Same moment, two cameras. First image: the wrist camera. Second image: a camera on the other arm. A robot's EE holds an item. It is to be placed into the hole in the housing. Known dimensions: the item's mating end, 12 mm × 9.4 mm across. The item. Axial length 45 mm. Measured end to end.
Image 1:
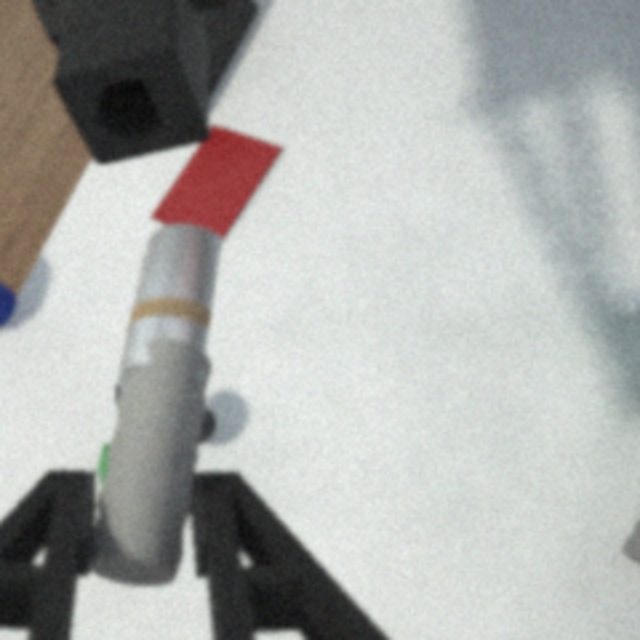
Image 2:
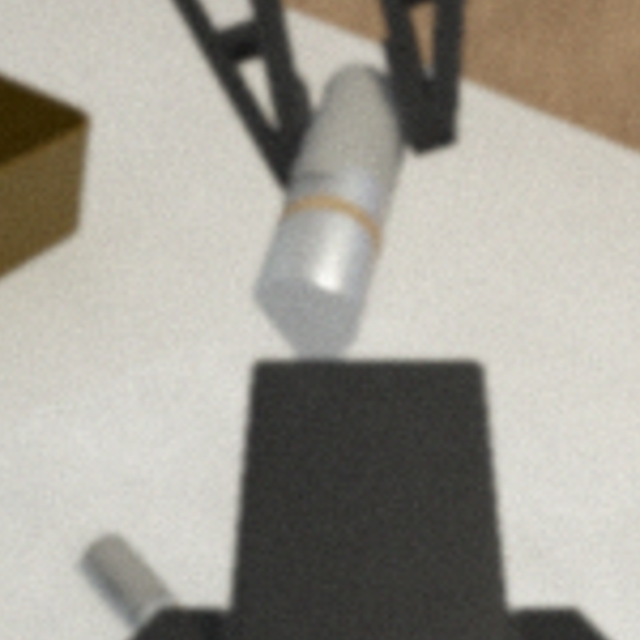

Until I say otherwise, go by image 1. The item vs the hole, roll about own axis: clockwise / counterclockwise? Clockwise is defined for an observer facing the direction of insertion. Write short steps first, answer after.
Across its leading end, its midline runs from [157, 241] to [220, 258]
Matched to the hole, that would run from [158, 252] to [220, 247]
So it's rolled about 32° clockwise
Final answer: clockwise
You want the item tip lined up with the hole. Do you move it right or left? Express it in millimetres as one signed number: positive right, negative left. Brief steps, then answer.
Leading end at [188, 250], hole at [133, 110]
Gap along the axis ≈ 24.2 mm
Pushed straight in, it lands at [187, 129]
Its miss has a component of 54.6 px right
Scale that way ≈ 6.5 px/mm
Offset = 54.6 / 6.5 = 8.4 mm
Final answer: -8.4
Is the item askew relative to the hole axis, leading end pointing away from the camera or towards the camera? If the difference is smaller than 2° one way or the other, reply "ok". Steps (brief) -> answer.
If it were straight, the item would be seen about 51° from end-on
It's seen about 54° from end-on
Its rear end leans 54 - 51 = 3° away from the camera, so its leading end points towards the camera
Final answer: towards
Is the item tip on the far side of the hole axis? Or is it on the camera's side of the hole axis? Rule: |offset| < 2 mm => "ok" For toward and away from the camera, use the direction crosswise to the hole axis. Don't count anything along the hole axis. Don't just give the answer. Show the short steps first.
Image 1: leading end at [188, 250], hole at [133, 110]
Image 2: leading end at [303, 321], hole at [368, 443]
Let g be the gap along the axis, d the offset away from image 1's camera, and s the offset to the right in image 1
s ≈ 8.4 mm
In image 1 it looks 18.5 mm out along the axis: 0.66 g + 0.75 d - 0.04 s = 18.5
In image 2 it looks 12.4 mm out along the axis: 0.7 g - 0.67 d - 0.24 s = 12.4
Solving: g = 24.2 mm, d = 3.8 mm
Final answer: far side
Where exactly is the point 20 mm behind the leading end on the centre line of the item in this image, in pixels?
[166, 378]
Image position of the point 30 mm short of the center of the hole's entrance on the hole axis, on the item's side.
[125, 265]
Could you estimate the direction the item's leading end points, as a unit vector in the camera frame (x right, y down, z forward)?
[0.16, -0.79, 0.59]
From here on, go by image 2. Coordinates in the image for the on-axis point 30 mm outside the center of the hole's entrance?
[367, 238]
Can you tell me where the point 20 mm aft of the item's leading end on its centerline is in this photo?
[336, 212]
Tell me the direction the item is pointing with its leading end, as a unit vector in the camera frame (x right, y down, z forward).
[-0.12, 0.56, -0.82]
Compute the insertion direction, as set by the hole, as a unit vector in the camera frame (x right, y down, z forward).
[0.03, 0.57, -0.82]
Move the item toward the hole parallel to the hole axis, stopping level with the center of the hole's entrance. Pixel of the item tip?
[293, 493]
